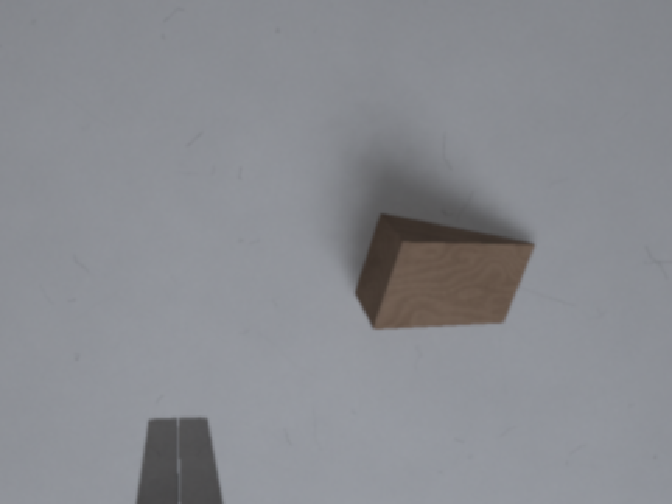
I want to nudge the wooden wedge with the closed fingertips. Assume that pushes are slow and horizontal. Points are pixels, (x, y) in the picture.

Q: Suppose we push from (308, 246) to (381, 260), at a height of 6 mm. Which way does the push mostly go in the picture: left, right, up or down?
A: right

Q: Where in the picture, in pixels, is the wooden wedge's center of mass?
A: (429, 274)

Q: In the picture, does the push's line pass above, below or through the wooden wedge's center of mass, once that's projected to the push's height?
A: Through it

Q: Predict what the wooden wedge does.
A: It slides along with almost no turn.
